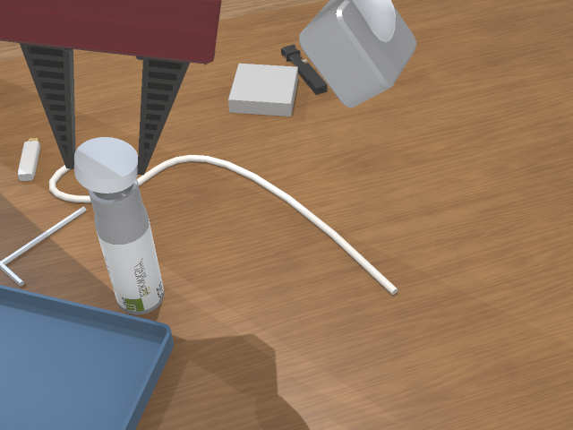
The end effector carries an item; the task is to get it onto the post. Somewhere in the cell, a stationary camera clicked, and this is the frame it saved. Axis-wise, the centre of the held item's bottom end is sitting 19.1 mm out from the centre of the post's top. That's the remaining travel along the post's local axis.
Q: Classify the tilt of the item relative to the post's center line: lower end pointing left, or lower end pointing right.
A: Left

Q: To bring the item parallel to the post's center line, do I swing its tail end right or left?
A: Left

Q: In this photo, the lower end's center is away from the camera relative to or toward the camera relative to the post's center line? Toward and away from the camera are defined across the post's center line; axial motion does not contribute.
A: Toward

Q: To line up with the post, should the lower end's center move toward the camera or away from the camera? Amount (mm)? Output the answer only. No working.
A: 8 mm away
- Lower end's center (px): (106, 171)
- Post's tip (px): (113, 185)
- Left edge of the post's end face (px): (89, 191)
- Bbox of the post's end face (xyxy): [89, 169, 136, 202]
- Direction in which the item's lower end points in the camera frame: [-0.18, 0.68, 0.71]
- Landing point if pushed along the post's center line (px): (112, 195)
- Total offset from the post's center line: 8 mm
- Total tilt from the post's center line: 11 degrees
